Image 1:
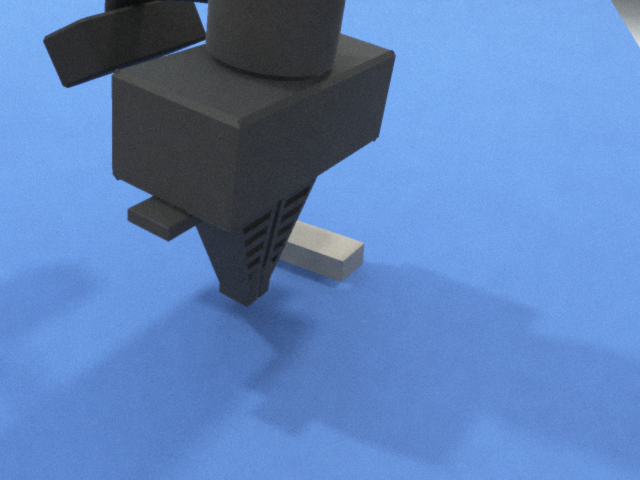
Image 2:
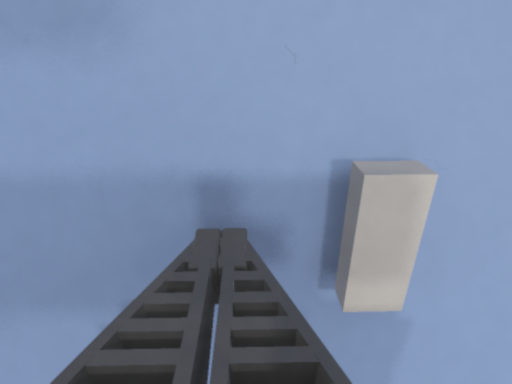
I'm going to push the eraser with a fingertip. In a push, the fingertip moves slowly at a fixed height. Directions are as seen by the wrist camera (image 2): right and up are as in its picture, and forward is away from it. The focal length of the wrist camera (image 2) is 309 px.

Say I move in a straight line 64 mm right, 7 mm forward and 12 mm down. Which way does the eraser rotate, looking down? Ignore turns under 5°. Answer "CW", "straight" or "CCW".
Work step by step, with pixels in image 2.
The push goes from [222, 246] to [392, 274].
In image 2, it goes mostly right.
The center of mass is at [378, 240].
The push's line passes below the center of mass.
Pushing right, below the center of mass, turns it counterclockwise.
Answer: CCW

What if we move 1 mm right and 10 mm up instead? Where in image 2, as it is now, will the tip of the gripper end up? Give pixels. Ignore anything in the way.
[224, 218]

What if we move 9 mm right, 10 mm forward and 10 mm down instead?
[248, 266]

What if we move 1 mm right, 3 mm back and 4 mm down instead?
[226, 260]
